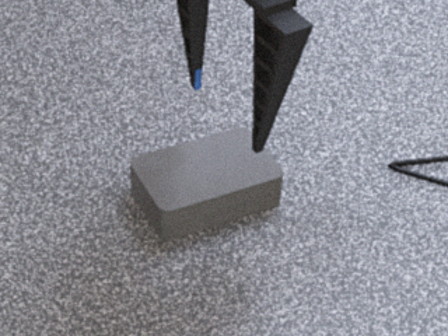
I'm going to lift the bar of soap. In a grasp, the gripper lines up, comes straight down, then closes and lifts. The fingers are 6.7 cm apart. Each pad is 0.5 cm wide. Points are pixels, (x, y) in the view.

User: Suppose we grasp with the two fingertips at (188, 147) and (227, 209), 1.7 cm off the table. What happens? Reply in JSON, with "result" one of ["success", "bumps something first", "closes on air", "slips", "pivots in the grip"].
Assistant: {"result": "success"}
